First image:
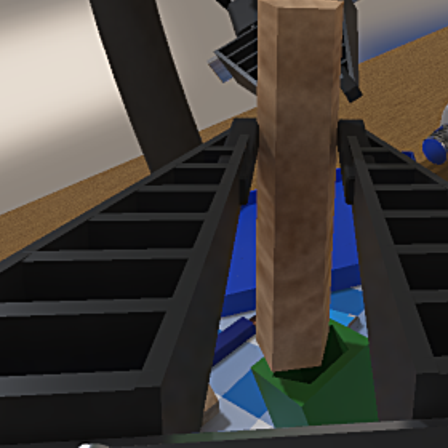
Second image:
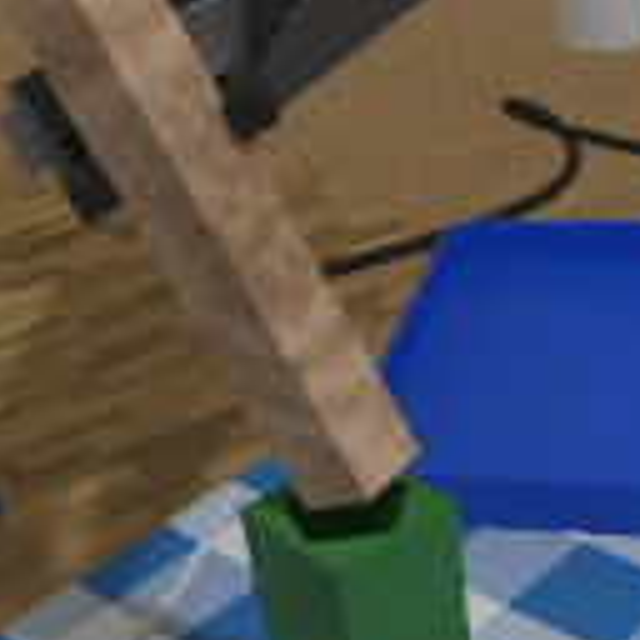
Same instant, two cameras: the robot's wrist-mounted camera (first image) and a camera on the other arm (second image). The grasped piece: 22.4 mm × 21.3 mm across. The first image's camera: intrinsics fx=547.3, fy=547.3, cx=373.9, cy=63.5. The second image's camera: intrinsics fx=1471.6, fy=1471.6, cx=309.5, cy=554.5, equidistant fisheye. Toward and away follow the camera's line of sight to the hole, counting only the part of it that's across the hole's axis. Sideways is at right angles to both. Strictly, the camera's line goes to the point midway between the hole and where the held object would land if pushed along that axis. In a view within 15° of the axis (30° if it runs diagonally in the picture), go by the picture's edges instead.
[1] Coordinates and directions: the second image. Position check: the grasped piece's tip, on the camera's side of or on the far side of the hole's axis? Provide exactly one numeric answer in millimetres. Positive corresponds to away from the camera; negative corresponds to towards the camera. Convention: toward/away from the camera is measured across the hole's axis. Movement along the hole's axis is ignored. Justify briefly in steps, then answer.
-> The second image: leading end at [361, 472], hole at [346, 505]
The first image: leading end at [293, 344], hole at [310, 353]
Let g be the gap along the axis, d the offset away from the second image's camera, and s the offset to the right in the second image
s ≈ 3.4 mm
In the second image it looks 5.4 mm out along the axis: 0.83 g + 0.56 d = 5.4
In the first image it looks 4.5 mm out along the axis: 0.82 g - 0.56 d + 0.12 s = 4.5
Solving: g = 5.8 mm, d = 1.1 mm
So: 1.1

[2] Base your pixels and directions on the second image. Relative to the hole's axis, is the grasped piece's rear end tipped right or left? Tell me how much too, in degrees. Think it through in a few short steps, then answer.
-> Leading end at [361, 472]
50 mm back along its center line: [223, 234]
If it were straight, that would be at [324, 213]
The difference has a component of 103.4 px left
At about 6.16 px/mm, that's 103.4 / 6.16 = 16.8 mm
Its rear end leans asin(16.8 / 50) = 20° that way, so its leading end points right
So: Left, 20°

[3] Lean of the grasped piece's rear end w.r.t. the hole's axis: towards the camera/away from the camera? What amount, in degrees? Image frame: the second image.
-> Away, 6°
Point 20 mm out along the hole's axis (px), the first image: [289, 298]
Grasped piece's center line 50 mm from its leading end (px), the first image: [297, 194]
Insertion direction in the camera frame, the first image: [0.29, 0.94, 0.19]
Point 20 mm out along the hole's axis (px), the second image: [332, 409]
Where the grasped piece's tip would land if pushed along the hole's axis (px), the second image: [365, 499]
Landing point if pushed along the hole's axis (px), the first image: [299, 360]
